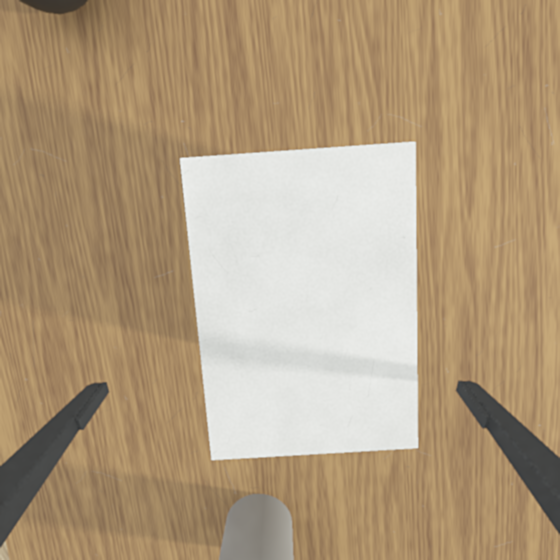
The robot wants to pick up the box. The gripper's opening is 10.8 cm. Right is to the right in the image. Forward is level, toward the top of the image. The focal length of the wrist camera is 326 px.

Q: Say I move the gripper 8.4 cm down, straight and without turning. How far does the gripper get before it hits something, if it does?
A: All the way

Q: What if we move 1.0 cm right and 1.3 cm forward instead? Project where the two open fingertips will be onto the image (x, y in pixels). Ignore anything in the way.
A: [136, 344] and [491, 343]

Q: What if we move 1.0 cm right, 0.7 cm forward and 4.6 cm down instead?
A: [183, 324] and [424, 323]

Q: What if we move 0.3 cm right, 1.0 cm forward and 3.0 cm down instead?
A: [153, 326] and [425, 325]
